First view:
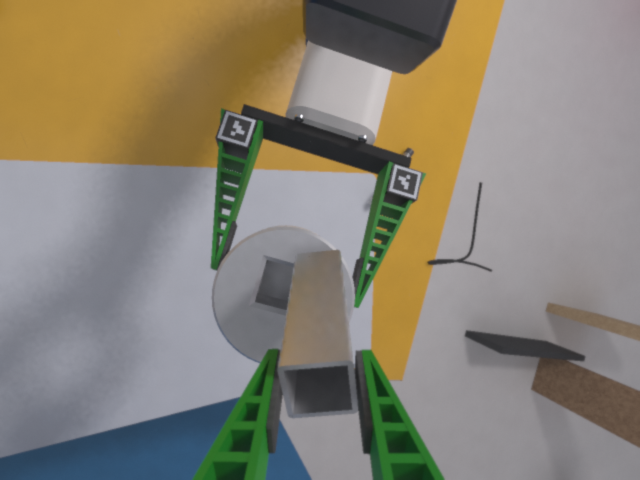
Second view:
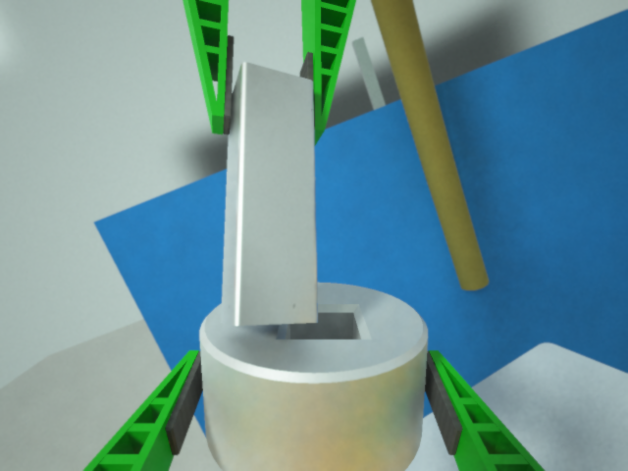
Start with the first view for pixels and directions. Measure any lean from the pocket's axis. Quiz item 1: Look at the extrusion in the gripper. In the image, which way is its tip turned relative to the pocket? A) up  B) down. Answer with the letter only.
A
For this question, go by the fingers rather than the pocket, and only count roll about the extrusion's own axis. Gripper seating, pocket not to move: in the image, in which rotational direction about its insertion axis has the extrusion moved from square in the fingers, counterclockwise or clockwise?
Counterclockwise
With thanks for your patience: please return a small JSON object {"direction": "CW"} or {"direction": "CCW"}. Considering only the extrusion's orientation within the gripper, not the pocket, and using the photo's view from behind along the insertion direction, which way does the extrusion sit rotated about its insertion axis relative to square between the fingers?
{"direction": "CCW"}
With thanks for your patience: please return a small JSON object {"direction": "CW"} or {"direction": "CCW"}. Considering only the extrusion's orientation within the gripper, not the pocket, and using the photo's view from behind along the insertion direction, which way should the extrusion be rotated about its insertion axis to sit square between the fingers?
{"direction": "CW"}
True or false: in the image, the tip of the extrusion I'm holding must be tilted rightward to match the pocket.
False
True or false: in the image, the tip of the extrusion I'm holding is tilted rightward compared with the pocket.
True
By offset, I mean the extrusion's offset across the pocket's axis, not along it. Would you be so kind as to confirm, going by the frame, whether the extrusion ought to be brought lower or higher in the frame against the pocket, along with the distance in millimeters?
Lower, 7.9 mm
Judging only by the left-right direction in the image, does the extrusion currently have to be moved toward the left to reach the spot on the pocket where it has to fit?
Yes
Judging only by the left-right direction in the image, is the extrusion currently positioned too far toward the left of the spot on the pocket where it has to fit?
No
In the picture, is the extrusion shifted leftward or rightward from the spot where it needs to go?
It's shifted rightward.
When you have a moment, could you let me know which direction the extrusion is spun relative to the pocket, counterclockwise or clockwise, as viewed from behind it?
Counterclockwise
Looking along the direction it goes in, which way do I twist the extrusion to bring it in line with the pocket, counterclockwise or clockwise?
Twist it 24° clockwise.
